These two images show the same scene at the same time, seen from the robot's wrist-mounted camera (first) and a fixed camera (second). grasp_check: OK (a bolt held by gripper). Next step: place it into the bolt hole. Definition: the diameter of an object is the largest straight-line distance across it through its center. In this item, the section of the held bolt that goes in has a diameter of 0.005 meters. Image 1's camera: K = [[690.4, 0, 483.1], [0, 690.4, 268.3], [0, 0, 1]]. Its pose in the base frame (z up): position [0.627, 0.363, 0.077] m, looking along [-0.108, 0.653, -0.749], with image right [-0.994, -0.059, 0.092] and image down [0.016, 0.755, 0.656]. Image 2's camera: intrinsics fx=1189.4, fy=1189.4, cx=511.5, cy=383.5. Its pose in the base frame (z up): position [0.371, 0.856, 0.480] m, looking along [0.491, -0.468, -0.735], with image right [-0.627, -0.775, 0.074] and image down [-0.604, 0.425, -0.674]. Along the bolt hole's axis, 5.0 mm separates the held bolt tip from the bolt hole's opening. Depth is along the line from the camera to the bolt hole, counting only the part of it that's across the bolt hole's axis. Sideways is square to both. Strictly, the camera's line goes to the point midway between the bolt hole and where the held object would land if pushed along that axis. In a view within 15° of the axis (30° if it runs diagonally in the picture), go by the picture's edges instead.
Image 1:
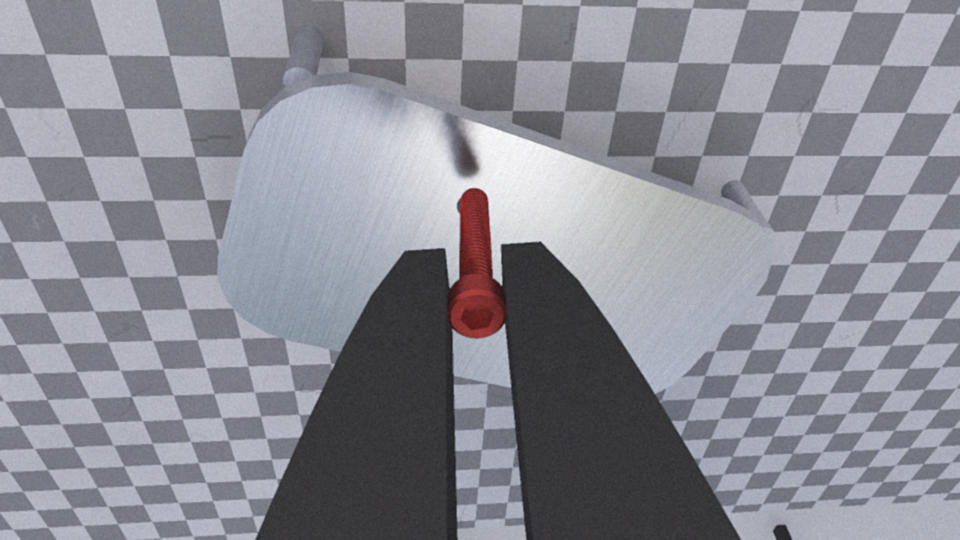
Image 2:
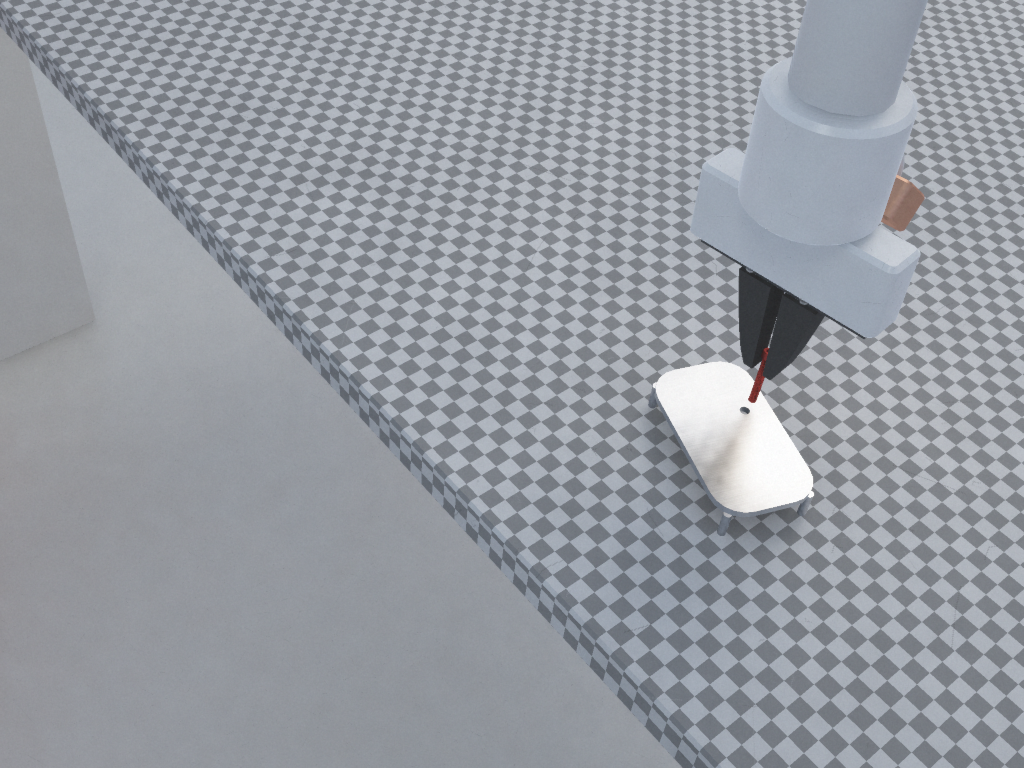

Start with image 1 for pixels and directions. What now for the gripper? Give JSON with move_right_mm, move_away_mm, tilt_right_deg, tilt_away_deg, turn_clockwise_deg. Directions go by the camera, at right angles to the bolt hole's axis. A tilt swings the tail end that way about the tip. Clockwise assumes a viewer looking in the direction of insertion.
{"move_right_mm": -0.4, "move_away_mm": 4.9, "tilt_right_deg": 3, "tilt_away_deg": 11, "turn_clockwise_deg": 0}
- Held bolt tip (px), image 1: (474, 199)
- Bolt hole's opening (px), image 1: (472, 205)
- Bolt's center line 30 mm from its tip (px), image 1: (476, 293)
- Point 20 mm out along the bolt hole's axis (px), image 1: (482, 278)
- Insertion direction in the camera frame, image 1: [-0.09, -0.66, 0.75]
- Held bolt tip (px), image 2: (751, 400)
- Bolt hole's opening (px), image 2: (744, 410)
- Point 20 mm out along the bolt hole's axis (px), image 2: (752, 387)
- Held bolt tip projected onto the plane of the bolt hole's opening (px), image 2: (750, 406)
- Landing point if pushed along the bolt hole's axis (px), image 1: (472, 183)
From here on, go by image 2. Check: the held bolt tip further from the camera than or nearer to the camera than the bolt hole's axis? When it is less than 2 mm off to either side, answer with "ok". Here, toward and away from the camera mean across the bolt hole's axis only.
Further
